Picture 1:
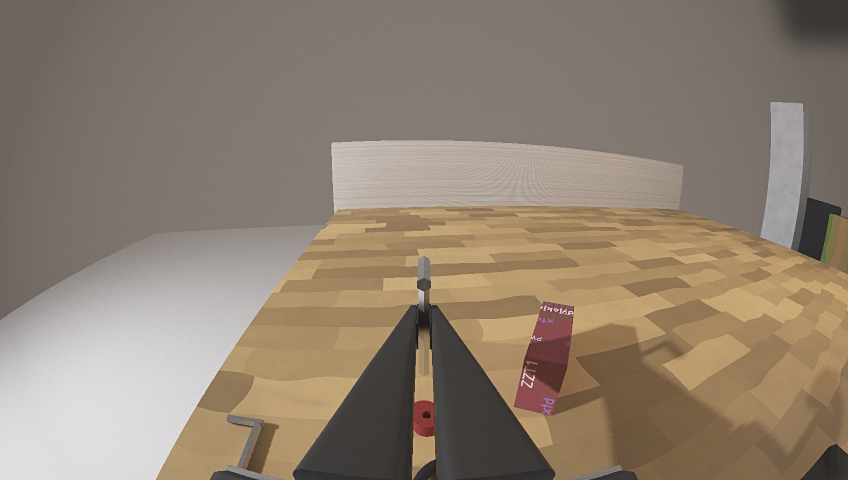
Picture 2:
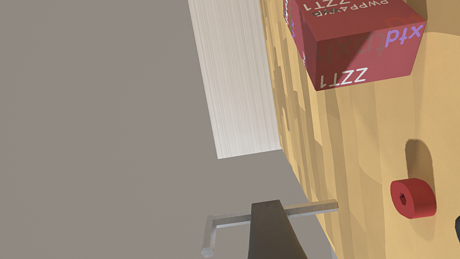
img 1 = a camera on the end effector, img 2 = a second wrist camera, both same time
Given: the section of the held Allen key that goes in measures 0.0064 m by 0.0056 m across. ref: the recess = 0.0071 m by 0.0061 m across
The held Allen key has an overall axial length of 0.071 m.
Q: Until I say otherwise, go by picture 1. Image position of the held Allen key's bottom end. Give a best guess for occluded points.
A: (423, 373)
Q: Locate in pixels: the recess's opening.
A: (427, 414)
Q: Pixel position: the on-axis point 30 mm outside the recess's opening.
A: (427, 380)
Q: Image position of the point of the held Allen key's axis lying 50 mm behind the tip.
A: (423, 297)
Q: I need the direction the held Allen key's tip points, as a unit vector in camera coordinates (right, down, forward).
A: [0.00, 0.96, 0.28]
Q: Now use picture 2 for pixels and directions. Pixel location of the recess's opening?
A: (402, 199)
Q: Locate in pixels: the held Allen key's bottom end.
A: (337, 204)
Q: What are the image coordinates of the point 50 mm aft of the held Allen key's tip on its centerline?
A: (243, 218)
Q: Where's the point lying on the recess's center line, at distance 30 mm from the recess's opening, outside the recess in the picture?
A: (342, 207)
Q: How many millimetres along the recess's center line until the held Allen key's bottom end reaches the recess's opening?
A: 30.9 mm
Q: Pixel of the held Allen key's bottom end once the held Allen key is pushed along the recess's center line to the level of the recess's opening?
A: (396, 196)
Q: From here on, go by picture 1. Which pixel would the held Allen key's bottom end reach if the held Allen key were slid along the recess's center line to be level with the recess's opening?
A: (423, 408)
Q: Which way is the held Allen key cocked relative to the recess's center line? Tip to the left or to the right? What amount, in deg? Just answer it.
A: 0.0°
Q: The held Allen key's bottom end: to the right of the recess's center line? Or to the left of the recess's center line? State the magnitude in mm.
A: Left, 1.9 mm
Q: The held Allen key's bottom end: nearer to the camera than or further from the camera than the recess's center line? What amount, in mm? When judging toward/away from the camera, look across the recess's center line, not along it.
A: Further, 5.9 mm
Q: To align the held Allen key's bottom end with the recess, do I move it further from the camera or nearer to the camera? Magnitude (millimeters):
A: Nearer, 5.9 mm
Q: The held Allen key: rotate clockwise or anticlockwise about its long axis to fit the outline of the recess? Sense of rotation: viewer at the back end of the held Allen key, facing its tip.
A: Anticlockwise
